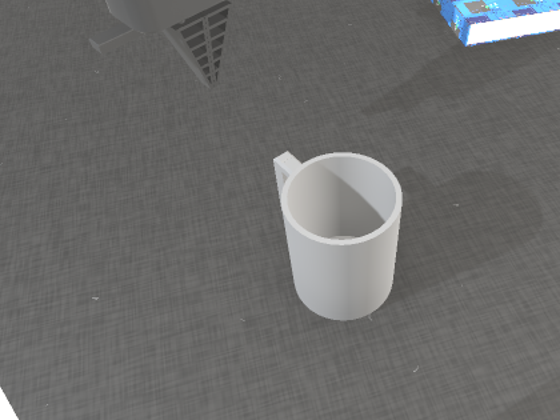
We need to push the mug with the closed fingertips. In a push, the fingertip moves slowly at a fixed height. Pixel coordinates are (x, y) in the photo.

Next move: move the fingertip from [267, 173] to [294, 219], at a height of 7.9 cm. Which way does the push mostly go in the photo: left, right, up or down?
down

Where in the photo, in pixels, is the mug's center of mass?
[336, 238]

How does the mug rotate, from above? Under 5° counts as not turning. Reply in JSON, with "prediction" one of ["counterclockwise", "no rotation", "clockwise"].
{"prediction": "counterclockwise"}
